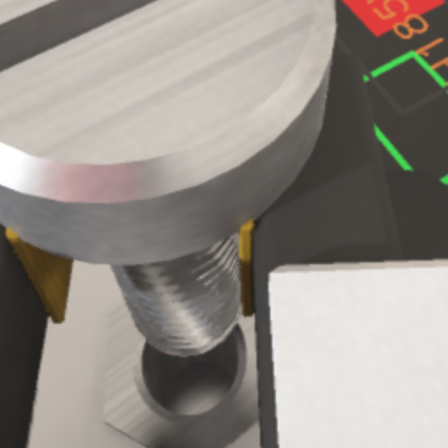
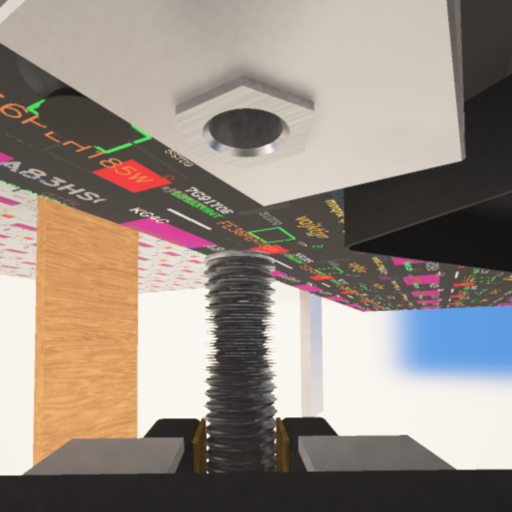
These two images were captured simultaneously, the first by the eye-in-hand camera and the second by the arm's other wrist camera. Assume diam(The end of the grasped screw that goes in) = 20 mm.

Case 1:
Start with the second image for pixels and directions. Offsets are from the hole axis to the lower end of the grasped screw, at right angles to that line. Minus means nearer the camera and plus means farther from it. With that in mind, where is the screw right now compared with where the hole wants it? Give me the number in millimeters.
+0.6 mm
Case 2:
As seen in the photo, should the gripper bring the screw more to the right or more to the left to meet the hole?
It should bring it more to the right.
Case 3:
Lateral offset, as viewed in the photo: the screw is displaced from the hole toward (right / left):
Left
